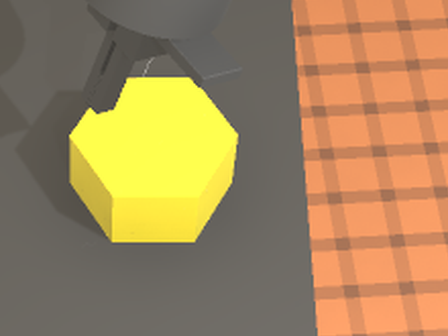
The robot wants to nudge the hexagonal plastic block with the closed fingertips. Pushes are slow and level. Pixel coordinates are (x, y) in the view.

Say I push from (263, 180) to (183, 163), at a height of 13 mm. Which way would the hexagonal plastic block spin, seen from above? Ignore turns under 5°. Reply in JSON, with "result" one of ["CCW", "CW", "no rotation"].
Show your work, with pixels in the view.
In the view, it goes mostly left.
The center of mass is at (152, 159). Projected to the push's height, it's at (152, 167).
The push's line passes above the center of mass.
Pushing left, above the center of mass, turns it counterclockwise.
Answer: {"result": "CCW"}
